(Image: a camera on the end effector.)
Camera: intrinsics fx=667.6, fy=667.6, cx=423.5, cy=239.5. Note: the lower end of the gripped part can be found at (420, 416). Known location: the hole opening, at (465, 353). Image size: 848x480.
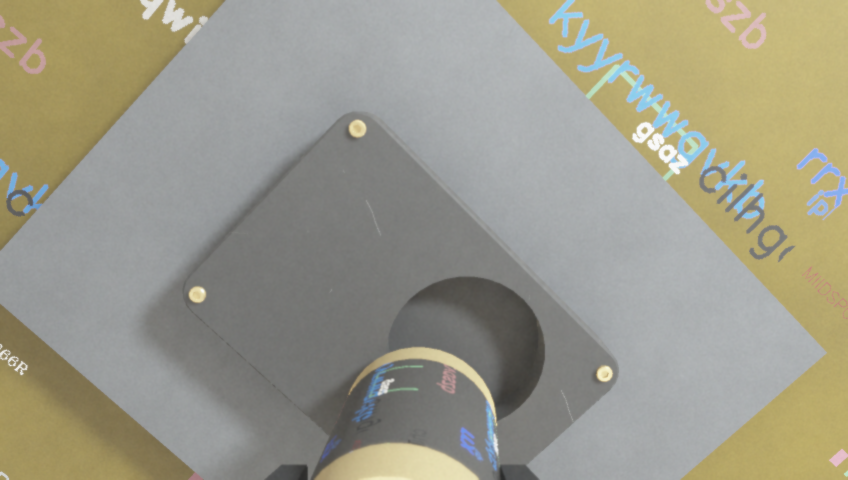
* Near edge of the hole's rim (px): (460, 276)
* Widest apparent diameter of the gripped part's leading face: 135 px
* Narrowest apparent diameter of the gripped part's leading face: 125 px
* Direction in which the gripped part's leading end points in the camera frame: [0.07, -0.18, 0.98]
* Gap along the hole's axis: 2.9 mm
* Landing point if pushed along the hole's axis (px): (420, 411)

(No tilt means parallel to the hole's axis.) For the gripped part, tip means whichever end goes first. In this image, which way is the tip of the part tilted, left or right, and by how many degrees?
Right, 4 degrees

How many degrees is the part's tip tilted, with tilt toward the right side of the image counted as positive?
4°

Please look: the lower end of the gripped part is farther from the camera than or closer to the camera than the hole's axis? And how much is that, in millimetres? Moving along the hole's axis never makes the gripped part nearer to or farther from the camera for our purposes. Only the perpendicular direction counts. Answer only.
16.4 mm farther

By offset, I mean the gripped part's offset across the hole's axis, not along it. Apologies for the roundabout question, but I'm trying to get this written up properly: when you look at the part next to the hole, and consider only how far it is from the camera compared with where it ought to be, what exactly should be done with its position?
Move it closer to the camera
